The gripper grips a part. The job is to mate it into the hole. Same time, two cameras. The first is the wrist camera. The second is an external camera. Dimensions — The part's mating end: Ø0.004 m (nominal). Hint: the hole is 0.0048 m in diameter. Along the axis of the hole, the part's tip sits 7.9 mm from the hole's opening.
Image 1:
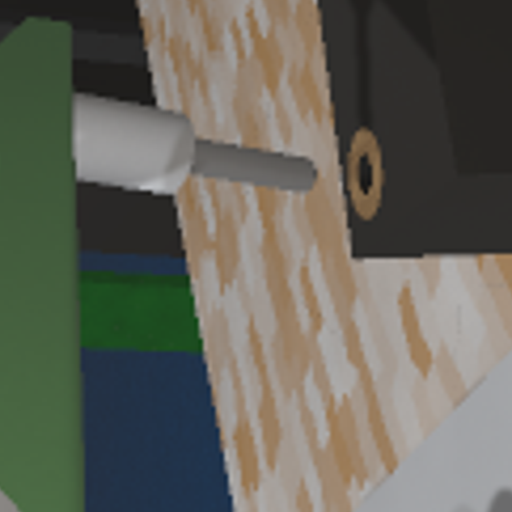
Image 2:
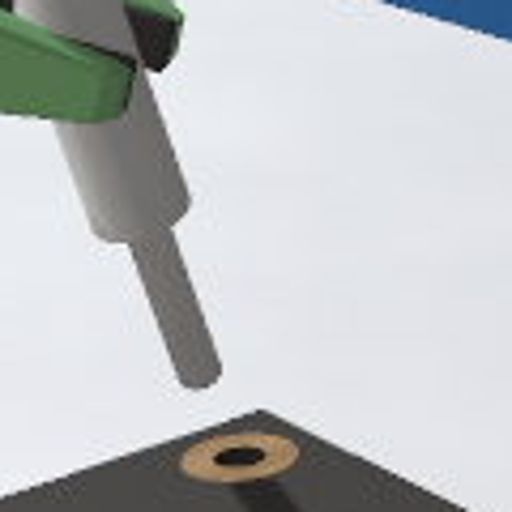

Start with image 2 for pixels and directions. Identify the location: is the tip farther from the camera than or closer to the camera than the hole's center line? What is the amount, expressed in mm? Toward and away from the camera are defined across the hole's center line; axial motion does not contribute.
0.4 mm closer
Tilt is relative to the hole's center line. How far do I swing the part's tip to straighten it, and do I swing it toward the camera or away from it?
12°, toward the camera
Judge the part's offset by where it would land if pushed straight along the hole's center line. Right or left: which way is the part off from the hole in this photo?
It's off to the left.
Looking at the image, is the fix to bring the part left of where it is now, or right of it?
The fix is to bring it right.
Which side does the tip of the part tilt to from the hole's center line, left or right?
Right
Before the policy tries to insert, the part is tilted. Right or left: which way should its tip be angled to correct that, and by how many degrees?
Left, 12 degrees
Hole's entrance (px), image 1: (365, 173)
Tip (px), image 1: (310, 176)
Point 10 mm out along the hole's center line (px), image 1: (285, 174)
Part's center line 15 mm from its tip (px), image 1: (197, 156)
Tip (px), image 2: (202, 380)
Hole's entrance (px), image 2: (239, 457)
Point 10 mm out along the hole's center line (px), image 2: (229, 353)
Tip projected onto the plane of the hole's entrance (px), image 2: (211, 462)
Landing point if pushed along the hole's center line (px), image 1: (373, 175)
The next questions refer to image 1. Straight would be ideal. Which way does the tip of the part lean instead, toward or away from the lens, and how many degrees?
Away from the lens, 14°
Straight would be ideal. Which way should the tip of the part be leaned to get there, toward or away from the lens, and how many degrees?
Toward the lens, 14°
